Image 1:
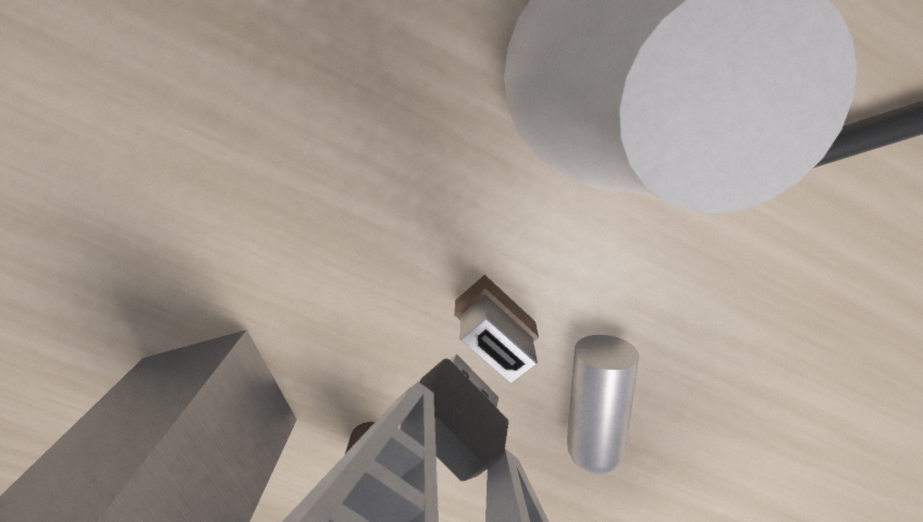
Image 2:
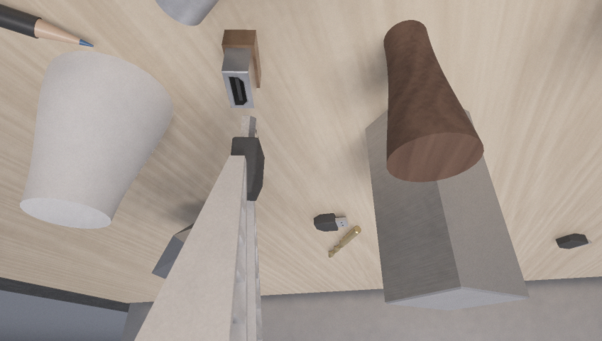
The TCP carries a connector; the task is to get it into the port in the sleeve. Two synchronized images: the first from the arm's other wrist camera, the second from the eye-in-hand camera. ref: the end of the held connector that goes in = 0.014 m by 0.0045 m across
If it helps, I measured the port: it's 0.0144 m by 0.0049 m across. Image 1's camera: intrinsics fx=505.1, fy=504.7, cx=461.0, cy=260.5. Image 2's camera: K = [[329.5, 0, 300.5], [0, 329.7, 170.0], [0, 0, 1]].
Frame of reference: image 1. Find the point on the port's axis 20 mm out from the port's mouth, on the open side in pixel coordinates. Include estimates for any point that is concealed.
(503, 405)
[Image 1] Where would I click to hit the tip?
(470, 380)
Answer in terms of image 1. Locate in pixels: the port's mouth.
(499, 352)
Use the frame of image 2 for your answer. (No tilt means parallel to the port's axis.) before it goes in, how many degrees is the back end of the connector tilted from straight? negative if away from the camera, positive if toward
-13°
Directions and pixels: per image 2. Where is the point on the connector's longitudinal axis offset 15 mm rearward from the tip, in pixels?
(248, 163)
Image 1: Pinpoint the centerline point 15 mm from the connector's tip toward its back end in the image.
(459, 414)
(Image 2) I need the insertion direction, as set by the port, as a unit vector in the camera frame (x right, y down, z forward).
[0.01, -0.86, 0.51]
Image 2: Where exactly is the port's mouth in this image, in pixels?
(238, 91)
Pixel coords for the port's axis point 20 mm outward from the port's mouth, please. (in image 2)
(232, 136)
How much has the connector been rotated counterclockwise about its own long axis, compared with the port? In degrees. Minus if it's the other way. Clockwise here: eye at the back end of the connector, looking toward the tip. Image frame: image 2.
0
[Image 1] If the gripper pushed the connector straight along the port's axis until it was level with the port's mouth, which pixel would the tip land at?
(471, 353)
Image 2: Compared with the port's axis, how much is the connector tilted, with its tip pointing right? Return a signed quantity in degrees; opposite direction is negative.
-1
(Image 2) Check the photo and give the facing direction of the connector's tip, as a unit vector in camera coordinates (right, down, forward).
[0.03, -0.95, 0.30]
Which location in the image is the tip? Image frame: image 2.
(251, 123)
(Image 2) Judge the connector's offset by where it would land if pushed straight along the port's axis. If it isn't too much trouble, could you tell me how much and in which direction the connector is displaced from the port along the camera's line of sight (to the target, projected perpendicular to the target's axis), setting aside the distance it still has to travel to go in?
3.4 mm away from the camera
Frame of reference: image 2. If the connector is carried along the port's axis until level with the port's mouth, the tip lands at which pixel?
(254, 100)
